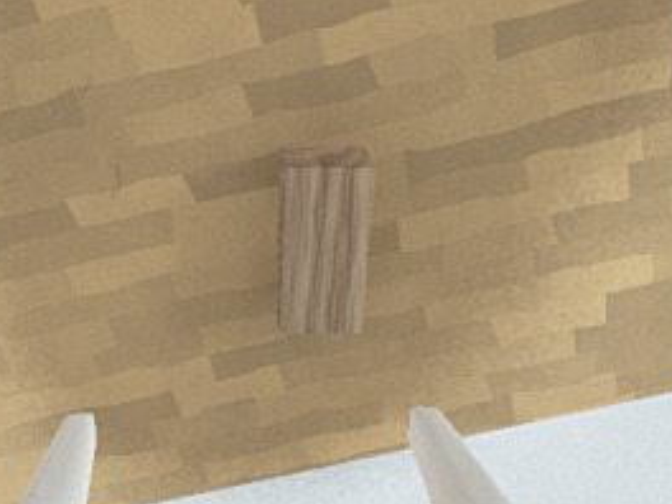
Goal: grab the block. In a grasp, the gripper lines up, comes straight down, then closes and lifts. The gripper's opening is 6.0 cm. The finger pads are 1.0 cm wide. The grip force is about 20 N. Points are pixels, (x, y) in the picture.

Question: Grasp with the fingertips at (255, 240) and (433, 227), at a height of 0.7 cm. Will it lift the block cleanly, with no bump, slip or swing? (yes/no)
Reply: yes
